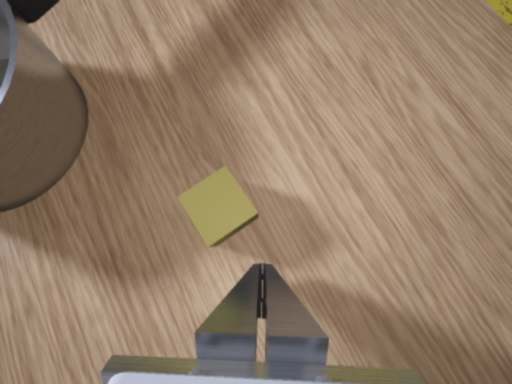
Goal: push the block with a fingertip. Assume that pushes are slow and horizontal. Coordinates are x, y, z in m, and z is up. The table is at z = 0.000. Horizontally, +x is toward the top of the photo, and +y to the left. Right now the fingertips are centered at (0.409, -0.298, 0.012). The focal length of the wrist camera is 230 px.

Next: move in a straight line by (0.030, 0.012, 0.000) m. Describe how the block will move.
It slides, and turns counterclockwise by about 15° (seen from above).

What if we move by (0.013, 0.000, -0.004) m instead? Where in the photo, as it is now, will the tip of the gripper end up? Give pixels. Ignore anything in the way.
(262, 245)

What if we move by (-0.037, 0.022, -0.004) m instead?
(221, 341)

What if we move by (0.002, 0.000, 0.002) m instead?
(262, 266)

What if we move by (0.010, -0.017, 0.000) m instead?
(293, 252)
